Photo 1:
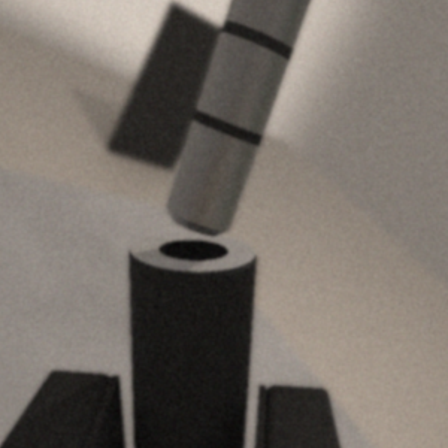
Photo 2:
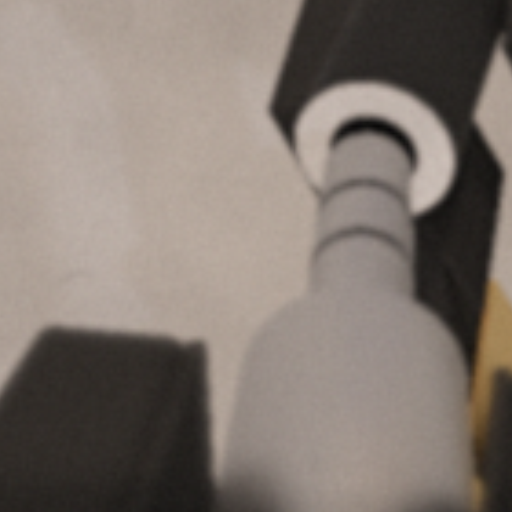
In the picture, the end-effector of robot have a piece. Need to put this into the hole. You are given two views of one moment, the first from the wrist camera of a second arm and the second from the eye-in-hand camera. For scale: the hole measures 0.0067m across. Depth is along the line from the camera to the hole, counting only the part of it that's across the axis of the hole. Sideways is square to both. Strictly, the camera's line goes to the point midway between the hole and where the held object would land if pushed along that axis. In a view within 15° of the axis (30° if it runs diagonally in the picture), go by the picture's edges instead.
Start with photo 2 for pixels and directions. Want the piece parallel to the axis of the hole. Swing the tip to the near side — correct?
Yes

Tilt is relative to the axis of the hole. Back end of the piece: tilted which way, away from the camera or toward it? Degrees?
Toward the camera, 16.1°

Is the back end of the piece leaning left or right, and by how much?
Right, 7.1°

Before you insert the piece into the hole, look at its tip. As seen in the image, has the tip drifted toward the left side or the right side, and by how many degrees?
The left side, 7.1 degrees
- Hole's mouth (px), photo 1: (193, 250)
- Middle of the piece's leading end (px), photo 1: (195, 227)
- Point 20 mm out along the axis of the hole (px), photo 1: (198, 16)
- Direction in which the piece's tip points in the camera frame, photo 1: [-0.36, 0.89, 0.29]
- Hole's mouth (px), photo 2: (374, 152)
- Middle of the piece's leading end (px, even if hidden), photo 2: (367, 170)
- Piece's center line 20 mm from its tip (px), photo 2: (359, 300)
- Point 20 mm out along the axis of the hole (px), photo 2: (300, 331)
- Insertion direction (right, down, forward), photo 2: [0.16, -0.61, 0.78]
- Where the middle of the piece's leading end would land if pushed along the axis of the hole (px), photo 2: (375, 152)
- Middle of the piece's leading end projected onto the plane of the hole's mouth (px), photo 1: (194, 250)

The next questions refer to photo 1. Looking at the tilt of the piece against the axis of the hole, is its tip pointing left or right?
Left

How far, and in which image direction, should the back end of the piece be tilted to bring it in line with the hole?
17.0° to the left
